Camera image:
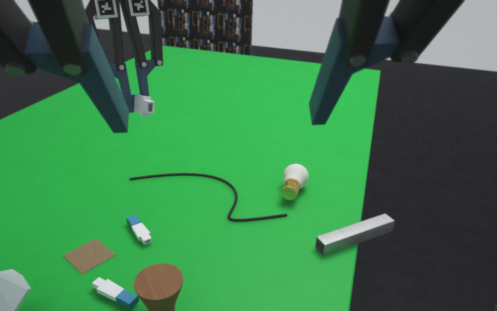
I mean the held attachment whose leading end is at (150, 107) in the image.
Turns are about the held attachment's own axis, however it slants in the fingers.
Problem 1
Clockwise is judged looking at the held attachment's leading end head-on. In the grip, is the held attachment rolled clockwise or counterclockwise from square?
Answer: clockwise
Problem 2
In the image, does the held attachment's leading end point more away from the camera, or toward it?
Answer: toward
